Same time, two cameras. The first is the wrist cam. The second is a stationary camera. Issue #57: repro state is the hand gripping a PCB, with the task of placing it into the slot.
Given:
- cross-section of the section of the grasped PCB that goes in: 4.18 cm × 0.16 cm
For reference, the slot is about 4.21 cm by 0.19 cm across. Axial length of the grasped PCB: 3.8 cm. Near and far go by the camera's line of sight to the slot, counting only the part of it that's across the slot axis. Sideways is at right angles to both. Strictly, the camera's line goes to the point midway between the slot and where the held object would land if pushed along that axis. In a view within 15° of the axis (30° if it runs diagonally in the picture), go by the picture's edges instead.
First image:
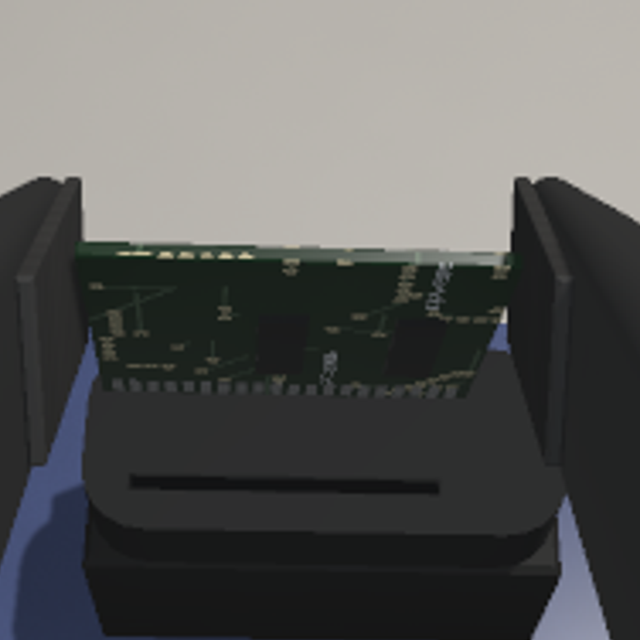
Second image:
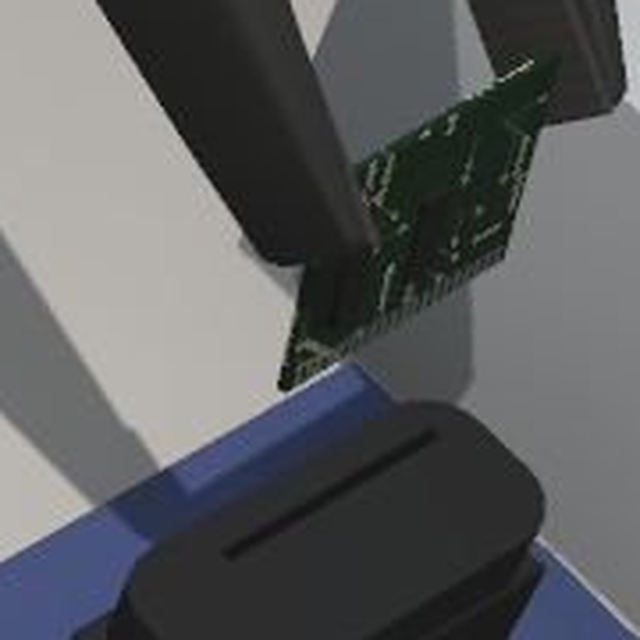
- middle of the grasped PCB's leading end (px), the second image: [391, 323]
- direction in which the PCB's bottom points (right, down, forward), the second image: [0.01, 0.63, 0.78]
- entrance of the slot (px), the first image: [284, 484]
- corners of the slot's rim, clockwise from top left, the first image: [129, 474], [438, 480], [438, 493], [128, 487]
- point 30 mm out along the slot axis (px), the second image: [395, 360]
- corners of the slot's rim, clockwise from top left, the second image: [221, 550], [433, 426], [442, 435], [230, 560]
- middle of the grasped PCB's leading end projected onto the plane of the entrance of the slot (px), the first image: [283, 503]
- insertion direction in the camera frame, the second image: [-0.09, 0.56, 0.82]
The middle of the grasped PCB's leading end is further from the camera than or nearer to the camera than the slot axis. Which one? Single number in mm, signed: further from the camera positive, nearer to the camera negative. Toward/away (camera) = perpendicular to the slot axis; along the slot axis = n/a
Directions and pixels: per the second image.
1.3
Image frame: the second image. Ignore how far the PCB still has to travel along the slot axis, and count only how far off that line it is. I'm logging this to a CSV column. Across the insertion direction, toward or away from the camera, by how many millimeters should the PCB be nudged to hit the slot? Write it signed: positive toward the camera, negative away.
1.3
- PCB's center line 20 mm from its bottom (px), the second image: [418, 218]
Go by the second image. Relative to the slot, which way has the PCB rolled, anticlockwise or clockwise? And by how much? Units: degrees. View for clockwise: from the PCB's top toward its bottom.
0.7° anticlockwise
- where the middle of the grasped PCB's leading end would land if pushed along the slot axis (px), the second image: [319, 478]
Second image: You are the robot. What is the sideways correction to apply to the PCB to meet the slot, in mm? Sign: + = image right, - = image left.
+2.5 mm
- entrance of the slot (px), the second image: [333, 492]
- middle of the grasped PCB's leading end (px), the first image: [285, 388]
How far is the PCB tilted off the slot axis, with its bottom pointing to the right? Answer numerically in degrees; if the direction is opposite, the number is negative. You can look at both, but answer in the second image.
7.3
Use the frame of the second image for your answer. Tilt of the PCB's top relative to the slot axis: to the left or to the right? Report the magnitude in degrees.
7.3° left
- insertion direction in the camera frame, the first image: [-0.02, 0.53, 0.85]
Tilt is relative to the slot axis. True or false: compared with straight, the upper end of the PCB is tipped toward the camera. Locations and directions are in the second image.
False
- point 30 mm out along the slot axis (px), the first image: [285, 385]
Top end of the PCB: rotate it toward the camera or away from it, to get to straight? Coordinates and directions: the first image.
Away
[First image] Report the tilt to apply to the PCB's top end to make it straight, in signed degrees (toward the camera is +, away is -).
-7.2°
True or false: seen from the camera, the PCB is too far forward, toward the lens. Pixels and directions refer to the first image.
True
